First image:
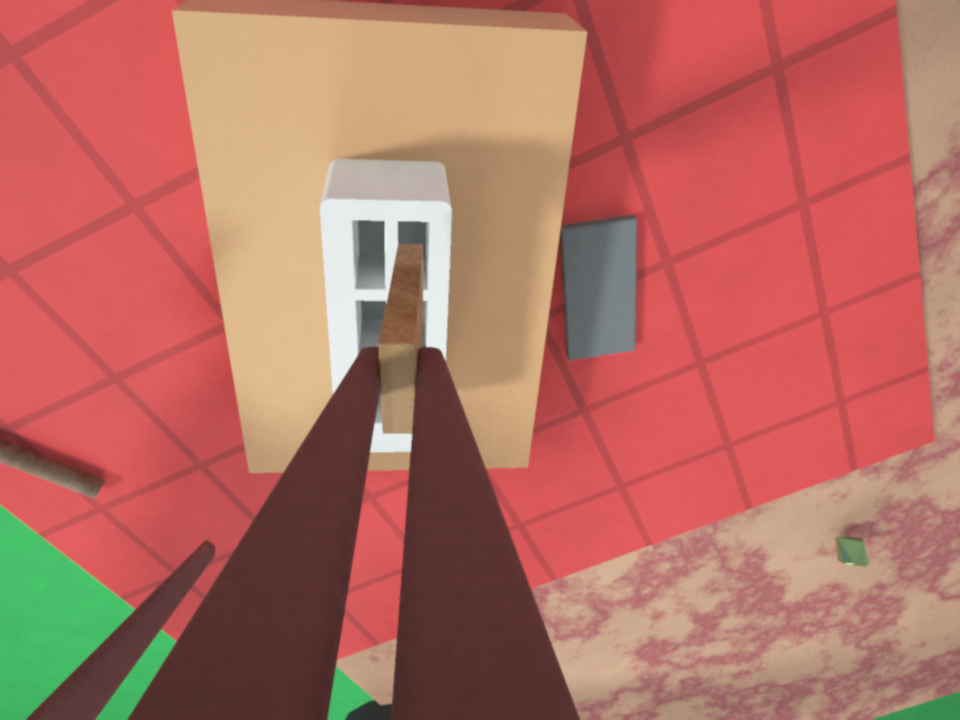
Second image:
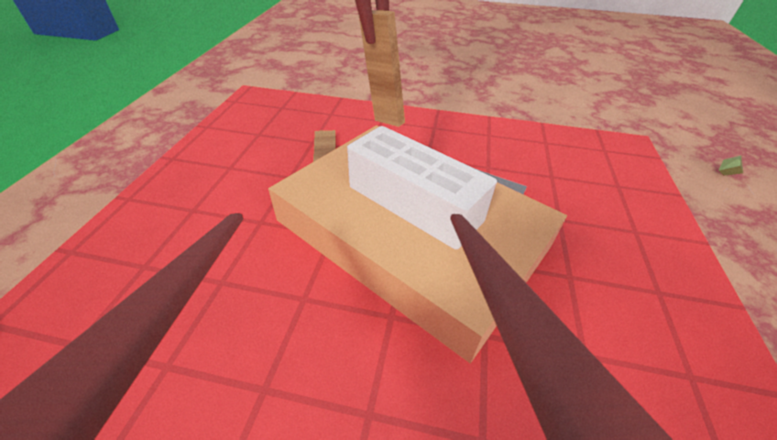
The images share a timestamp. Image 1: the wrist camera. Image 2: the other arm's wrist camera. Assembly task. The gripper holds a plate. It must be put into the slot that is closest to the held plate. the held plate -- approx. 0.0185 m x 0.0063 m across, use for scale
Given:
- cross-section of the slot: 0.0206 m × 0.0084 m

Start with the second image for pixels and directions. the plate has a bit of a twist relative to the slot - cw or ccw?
ccw
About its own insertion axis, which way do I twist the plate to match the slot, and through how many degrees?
Clockwise, through 2 degrees.
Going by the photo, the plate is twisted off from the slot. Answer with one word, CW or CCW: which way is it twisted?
CCW
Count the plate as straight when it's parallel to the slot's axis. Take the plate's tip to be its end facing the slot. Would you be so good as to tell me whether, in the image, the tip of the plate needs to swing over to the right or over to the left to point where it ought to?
It needs to swing 8° over to the left.
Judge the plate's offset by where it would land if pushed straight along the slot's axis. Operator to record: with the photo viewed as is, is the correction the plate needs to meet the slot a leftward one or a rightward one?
Rightward
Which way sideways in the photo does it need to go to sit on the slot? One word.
right
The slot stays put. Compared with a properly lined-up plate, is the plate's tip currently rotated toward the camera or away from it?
The tip is rotated 3° toward the camera.
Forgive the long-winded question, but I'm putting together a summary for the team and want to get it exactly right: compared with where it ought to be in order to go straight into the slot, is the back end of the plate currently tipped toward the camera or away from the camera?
Away
